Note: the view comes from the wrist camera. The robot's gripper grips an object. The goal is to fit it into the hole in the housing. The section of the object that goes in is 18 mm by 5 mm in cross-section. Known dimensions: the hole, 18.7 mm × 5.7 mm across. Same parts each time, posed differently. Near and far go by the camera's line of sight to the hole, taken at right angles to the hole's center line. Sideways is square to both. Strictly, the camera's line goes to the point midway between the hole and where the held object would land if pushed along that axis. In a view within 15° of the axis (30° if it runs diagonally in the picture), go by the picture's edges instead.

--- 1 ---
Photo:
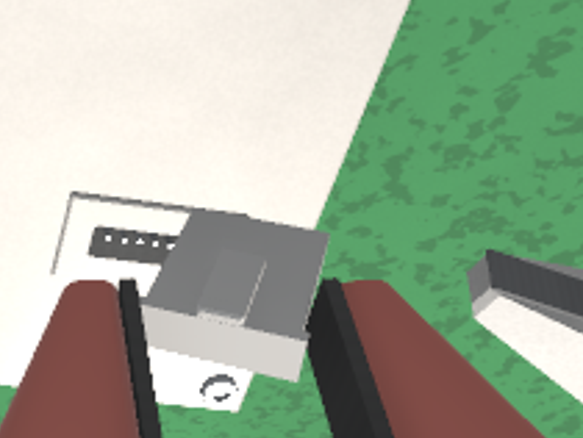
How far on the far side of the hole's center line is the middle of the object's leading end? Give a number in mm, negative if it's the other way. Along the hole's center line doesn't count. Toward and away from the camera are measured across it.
-8.7

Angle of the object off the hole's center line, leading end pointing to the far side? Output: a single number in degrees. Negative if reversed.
13.5
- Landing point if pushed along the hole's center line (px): (228, 168)

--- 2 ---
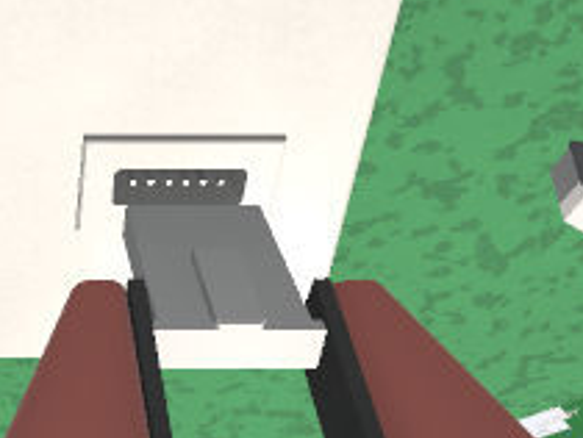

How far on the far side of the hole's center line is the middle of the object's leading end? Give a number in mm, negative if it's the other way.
0.0

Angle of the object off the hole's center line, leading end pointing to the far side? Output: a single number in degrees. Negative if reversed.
0.0
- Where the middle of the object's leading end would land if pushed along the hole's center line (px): (179, 187)

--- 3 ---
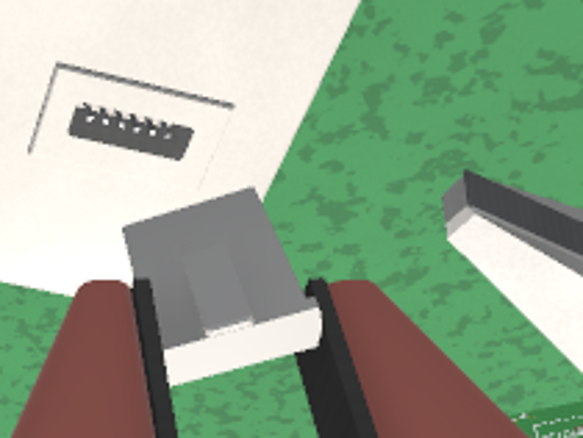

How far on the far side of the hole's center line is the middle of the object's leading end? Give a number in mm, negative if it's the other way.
3.2

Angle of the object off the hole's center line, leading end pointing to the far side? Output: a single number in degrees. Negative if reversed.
0.0
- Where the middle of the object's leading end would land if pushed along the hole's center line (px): (162, 140)

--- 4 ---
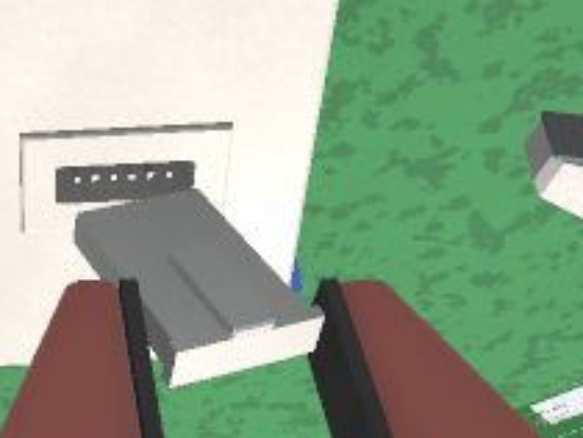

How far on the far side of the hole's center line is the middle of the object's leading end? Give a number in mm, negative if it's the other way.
2.5

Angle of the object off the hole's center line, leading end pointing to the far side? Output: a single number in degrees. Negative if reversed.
-11.1
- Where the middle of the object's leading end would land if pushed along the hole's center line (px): (130, 197)

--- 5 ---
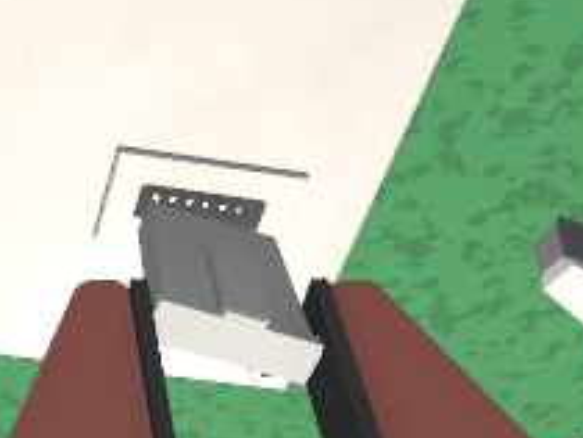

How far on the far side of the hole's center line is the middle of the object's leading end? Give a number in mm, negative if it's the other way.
-2.6

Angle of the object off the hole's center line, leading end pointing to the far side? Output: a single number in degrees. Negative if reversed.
7.8
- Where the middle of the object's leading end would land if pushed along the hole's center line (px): (191, 195)

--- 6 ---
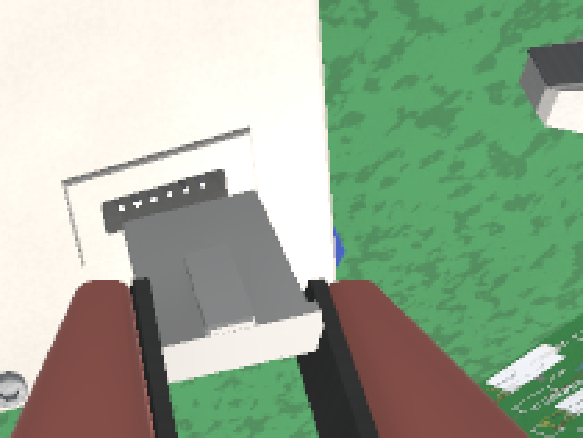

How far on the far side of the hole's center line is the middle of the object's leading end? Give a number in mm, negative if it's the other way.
-4.4
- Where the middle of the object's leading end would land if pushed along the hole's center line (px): (162, 173)

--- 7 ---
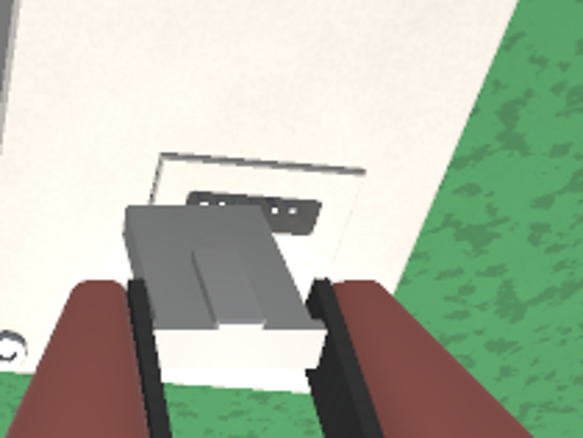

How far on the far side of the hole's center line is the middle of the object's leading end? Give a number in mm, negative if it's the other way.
-4.5

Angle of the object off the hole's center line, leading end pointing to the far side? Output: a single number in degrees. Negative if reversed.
0.0
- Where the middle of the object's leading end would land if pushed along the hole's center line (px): (186, 209)

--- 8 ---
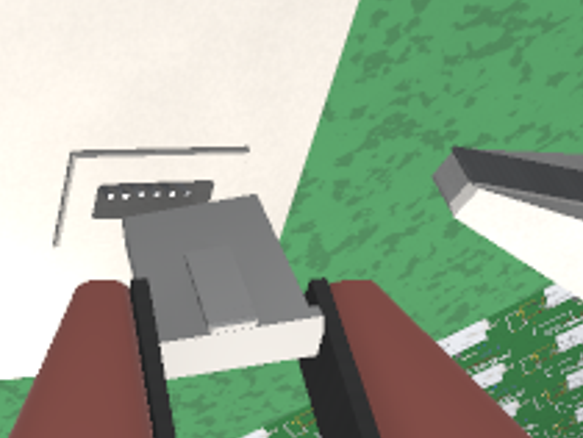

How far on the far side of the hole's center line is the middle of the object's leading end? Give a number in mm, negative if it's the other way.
-2.3
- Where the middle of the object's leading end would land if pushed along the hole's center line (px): (154, 182)
